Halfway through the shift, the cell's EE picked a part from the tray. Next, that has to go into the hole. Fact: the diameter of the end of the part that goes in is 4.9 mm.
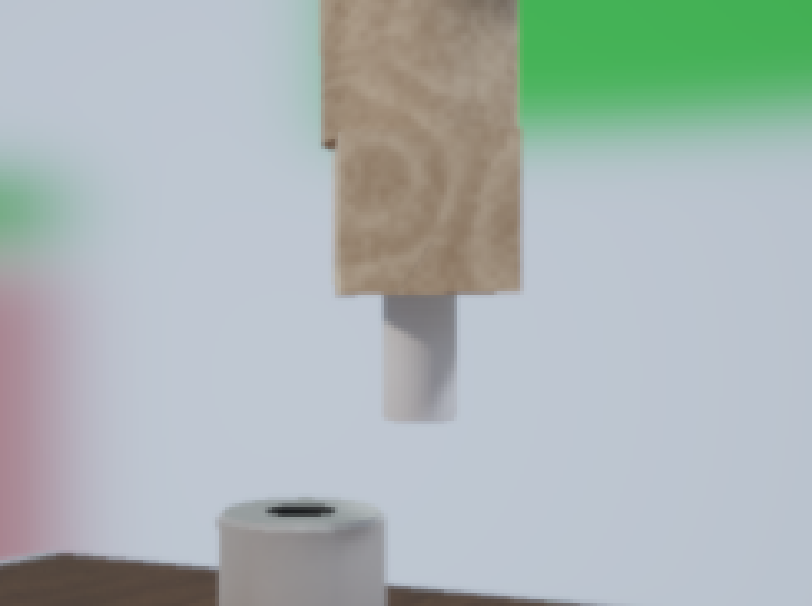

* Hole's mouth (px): (301, 510)
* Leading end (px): (419, 418)
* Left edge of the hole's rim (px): (265, 510)
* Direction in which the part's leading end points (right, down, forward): [0.01, 1.00, 0.06]
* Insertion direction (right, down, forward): [0.01, 1.00, 0.06]
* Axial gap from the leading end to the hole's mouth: 8 mm
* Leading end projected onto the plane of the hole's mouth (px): (419, 530)
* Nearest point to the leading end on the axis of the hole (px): (300, 409)
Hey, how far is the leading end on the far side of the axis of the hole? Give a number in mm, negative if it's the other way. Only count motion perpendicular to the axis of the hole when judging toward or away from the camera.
-8
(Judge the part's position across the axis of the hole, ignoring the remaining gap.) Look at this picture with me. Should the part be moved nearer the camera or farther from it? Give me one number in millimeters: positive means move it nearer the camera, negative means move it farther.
-8 mm
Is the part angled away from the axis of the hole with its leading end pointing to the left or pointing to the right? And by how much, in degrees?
0°
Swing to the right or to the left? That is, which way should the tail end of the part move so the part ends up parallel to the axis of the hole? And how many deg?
0°
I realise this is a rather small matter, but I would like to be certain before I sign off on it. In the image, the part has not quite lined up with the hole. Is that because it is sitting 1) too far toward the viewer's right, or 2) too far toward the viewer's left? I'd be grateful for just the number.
1
